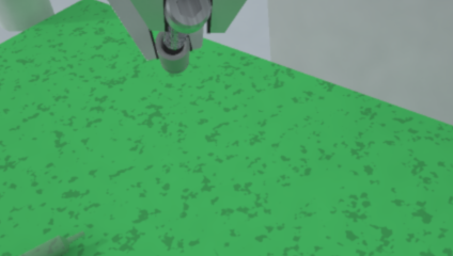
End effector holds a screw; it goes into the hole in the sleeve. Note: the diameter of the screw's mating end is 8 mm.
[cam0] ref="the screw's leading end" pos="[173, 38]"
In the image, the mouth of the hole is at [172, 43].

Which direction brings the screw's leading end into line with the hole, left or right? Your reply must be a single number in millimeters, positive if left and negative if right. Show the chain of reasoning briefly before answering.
Tip at [173, 38], hole at [172, 43]
Gap along the axis ≈ 11.9 mm
Pushed straight in, it lands at [174, 45]
Its miss has a component of 2.1 px right
Scale that way ≈ 2.61 px/mm
Offset = 2.1 / 2.61 = 0.8 mm
Answer: 0.8
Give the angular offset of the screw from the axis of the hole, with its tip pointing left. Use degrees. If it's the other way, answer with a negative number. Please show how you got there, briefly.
Tip at [173, 38]
30 mm back along its center line: [182, 20]
If it were straight, that would be at [171, 17]
The difference has a component of 11.1 px right
At about 3.31 px/mm, that's 11.1 / 3.31 = 3.4 mm
Its back end leans asin(3.4 / 30) = 7° that way, so its tip points left
Answer: 7
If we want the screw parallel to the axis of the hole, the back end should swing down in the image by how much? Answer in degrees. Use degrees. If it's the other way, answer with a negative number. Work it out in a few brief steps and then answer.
Tip at [173, 38]
30 mm back along its center line: [182, 20]
If it were straight, that would be at [171, 17]
The difference has a component of 2.4 px down in the image
At about 3.28 px/mm, that's 2.4 / 3.28 = 0.7 mm
Its back end leans asin(0.7 / 30) = 1° that way, so its tip points up in the image
Answer: -1
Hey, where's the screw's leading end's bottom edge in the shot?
[173, 49]
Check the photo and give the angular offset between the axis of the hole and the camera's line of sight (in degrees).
12°
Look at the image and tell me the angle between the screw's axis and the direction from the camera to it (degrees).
12°
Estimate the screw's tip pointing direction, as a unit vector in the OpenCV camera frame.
[-0.23, -0.04, 0.97]
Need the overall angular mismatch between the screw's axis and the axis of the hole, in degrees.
7°
